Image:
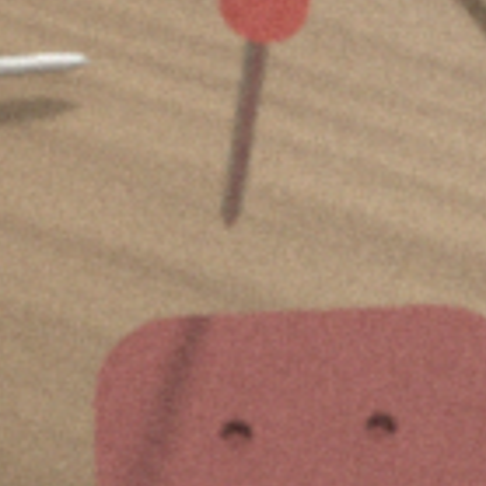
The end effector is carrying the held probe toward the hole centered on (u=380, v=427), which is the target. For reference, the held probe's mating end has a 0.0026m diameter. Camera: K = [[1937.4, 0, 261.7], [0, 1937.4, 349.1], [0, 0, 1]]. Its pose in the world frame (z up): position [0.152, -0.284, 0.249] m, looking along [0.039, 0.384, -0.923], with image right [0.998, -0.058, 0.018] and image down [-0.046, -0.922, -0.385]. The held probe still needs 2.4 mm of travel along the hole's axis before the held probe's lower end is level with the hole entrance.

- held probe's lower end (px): [228, 227]
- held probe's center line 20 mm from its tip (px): [244, 128]
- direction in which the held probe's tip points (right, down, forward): [-0.10, 0.47, 0.88]
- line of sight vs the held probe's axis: 32 degrees
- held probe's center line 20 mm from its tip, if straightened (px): [228, 143]
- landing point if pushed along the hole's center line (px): [228, 237]
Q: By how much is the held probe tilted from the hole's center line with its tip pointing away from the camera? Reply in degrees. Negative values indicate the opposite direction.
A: -6
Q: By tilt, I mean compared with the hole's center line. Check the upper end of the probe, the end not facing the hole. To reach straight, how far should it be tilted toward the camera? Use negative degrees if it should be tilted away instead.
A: 6°
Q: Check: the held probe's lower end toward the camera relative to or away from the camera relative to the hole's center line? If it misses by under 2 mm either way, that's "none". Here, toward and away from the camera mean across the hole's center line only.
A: away
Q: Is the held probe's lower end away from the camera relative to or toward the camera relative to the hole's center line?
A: away
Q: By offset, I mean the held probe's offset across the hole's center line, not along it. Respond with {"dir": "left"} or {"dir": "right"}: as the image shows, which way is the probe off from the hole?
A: {"dir": "left"}
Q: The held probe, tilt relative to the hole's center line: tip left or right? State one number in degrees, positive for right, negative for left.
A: -4
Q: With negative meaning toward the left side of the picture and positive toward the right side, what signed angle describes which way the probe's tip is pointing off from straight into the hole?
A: -4°
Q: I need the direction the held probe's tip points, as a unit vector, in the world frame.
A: [-0.09, -0.09, -0.99]
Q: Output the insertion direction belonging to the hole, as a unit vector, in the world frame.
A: [0.00, 0.00, -1.00]
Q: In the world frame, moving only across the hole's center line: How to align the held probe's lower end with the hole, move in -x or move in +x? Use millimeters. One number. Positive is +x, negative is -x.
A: +15.7
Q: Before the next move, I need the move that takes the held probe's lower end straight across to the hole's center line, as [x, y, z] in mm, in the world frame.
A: [15.7, -24.2, 0.0]
